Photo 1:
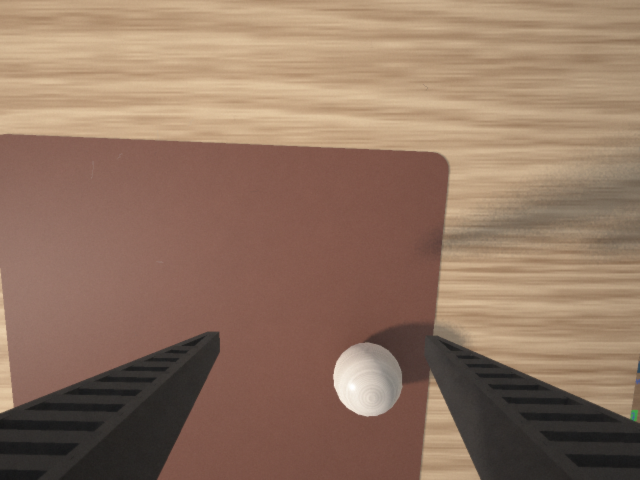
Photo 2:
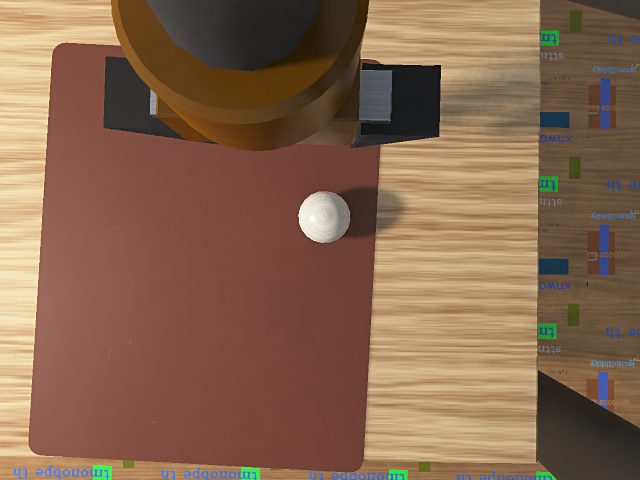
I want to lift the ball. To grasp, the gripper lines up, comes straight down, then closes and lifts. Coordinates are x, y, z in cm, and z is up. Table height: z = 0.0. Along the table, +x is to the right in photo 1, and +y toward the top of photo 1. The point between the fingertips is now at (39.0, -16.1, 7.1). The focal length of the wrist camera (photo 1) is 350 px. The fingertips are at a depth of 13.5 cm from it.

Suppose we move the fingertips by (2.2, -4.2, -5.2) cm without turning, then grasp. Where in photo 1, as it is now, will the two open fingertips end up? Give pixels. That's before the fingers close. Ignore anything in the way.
(291, 373) and (435, 376)

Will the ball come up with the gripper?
Yes.

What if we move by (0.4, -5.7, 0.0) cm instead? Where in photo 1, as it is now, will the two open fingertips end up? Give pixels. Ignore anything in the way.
(236, 472) and (429, 476)

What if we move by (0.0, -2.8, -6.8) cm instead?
(256, 335) and (389, 337)

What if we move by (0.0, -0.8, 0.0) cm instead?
(220, 361) and (423, 365)
